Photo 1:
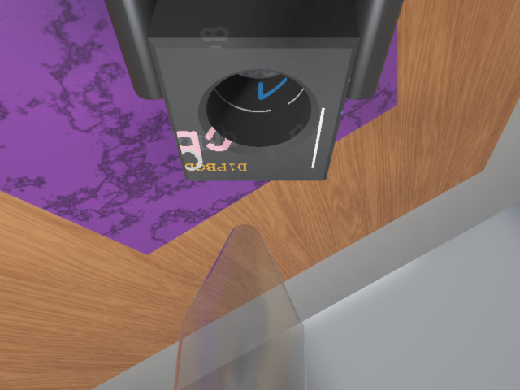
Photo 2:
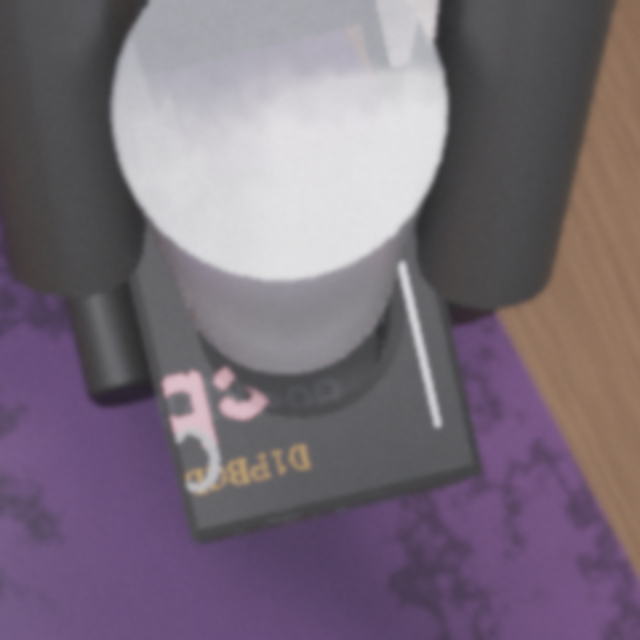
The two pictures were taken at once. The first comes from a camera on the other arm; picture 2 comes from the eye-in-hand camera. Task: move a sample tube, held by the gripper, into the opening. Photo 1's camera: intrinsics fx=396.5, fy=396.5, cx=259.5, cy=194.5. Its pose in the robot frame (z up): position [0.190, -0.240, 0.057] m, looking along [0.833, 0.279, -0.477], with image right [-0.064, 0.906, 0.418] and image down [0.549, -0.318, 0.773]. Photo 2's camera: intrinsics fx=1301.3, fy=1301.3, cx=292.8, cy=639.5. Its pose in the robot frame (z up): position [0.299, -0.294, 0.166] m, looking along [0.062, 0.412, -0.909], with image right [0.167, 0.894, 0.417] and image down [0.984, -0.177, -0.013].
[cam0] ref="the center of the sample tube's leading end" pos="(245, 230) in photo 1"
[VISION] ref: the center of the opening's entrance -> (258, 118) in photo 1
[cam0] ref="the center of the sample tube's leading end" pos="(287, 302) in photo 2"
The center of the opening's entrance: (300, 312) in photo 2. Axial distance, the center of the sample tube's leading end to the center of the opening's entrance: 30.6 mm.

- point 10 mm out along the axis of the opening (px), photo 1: (258, 148)
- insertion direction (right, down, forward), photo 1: [0.00, -0.83, 0.55]
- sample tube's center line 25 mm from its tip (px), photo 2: (285, 255)
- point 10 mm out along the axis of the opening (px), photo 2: (300, 298)
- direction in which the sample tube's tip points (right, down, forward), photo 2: [0.00, -0.06, 1.00]
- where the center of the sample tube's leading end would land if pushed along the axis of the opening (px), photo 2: (287, 343)
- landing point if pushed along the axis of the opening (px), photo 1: (247, 128)
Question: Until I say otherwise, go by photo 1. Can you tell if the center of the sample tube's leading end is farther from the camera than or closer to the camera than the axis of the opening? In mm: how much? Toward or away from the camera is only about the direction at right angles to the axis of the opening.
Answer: 4.0 mm farther
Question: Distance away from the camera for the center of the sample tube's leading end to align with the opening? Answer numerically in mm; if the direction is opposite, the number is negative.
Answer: -4.0
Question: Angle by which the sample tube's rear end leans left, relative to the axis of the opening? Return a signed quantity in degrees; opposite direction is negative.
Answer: 0
